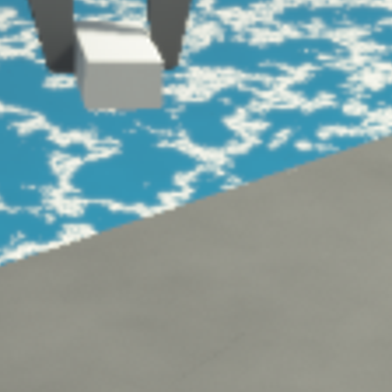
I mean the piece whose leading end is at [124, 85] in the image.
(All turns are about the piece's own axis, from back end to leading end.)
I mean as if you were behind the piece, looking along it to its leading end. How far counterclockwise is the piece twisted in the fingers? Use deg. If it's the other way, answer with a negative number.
+1
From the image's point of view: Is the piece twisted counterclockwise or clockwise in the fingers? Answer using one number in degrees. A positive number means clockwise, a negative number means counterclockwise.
+1
